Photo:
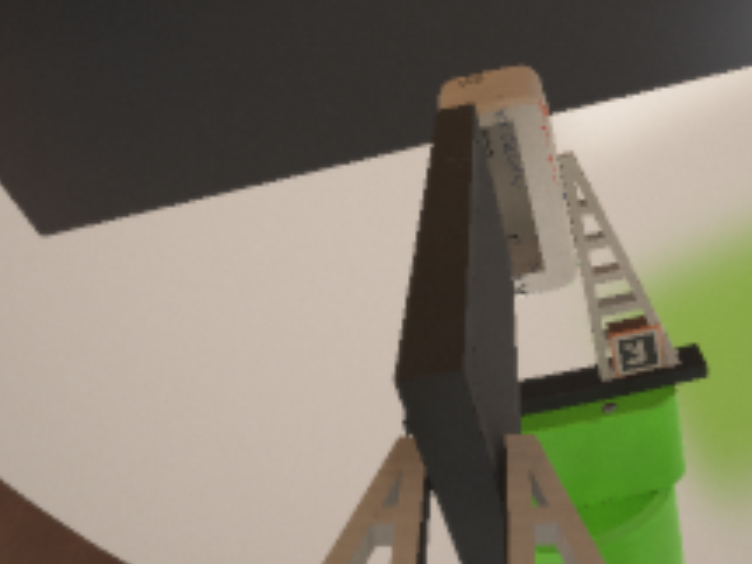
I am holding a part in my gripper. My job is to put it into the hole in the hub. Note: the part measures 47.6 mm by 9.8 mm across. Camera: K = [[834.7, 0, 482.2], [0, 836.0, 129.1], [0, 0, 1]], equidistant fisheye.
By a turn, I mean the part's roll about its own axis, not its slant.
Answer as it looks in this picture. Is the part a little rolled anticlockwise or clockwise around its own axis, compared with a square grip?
anticlockwise

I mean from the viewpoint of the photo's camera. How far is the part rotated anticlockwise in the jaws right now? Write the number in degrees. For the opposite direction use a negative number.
+11

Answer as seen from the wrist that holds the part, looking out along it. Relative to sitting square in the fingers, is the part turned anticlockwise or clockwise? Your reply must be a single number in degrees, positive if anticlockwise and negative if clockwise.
+11
